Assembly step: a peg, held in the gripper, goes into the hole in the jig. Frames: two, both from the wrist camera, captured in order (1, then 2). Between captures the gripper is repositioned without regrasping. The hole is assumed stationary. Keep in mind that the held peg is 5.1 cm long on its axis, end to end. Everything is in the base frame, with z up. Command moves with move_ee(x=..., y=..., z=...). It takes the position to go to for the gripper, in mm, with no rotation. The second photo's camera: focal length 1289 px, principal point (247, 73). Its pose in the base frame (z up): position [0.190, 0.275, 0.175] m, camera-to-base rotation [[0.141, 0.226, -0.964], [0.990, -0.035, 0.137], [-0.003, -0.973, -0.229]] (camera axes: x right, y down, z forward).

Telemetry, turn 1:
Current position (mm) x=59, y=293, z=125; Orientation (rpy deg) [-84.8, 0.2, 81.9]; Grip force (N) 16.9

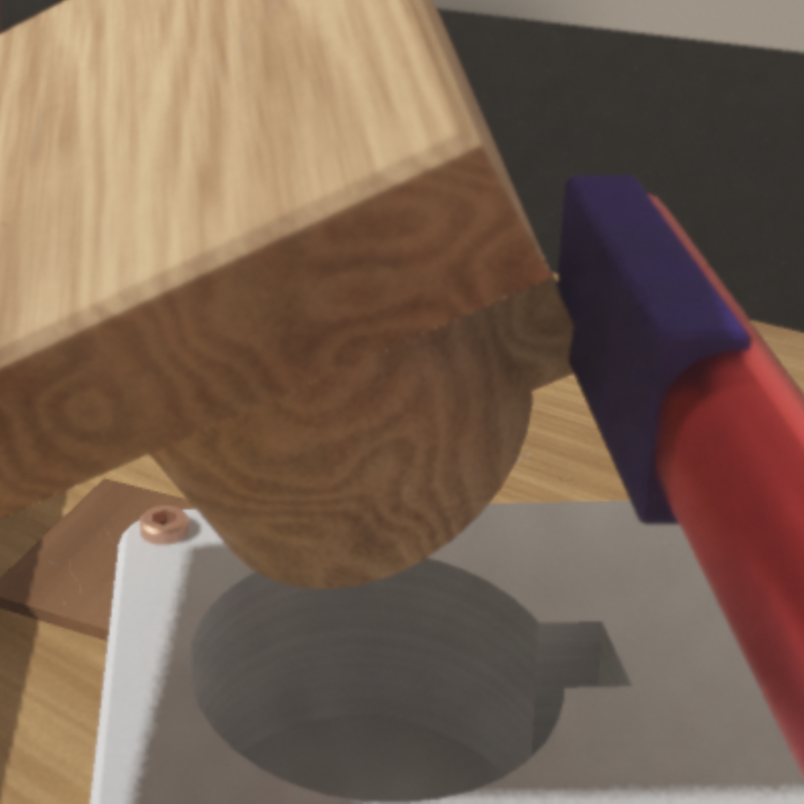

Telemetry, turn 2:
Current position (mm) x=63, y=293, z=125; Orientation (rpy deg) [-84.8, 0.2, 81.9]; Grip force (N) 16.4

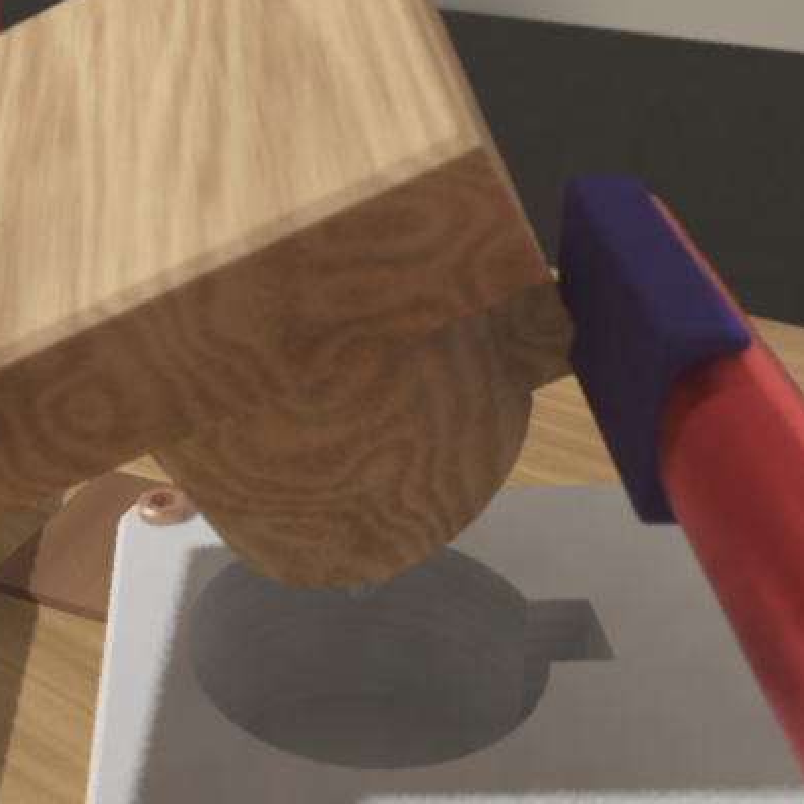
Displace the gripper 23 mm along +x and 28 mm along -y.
move_ee(x=86, y=265, z=125)

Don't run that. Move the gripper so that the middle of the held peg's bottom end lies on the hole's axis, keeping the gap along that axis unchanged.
move_ee(x=70, y=292, z=125)

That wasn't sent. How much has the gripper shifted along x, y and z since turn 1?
x=4, y=0, z=0
